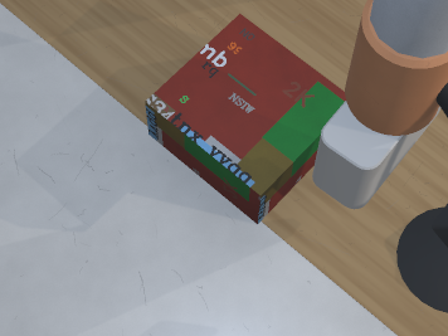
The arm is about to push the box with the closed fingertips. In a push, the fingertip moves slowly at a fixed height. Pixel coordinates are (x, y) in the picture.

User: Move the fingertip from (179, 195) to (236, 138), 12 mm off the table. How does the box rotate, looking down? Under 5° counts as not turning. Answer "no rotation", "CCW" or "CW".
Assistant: no rotation
